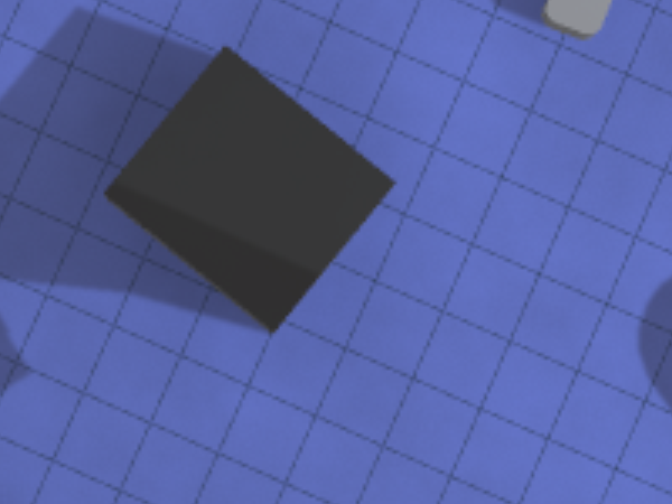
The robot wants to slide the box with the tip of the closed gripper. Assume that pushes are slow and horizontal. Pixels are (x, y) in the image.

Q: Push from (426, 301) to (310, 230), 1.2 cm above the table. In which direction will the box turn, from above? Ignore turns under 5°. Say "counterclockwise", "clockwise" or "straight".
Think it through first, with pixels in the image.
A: In the image, it goes mostly left.
The center of mass is at (249, 192).
The push's line passes through the center of mass.
Pushing left, through the center of mass, slides it with almost no turn.
Answer: straight
